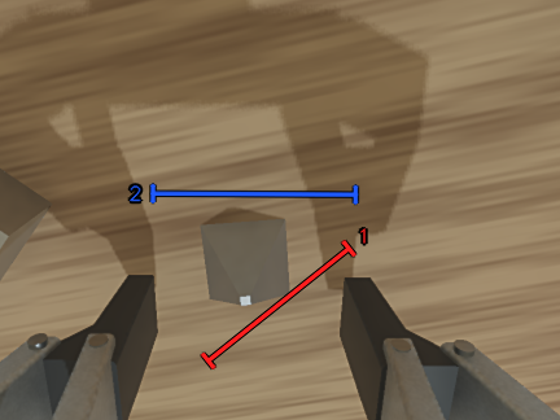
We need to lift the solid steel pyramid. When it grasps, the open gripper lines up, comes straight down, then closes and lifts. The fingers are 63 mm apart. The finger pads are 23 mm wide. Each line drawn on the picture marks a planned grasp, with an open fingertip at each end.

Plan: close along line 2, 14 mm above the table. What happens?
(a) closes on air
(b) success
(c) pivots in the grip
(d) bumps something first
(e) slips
a
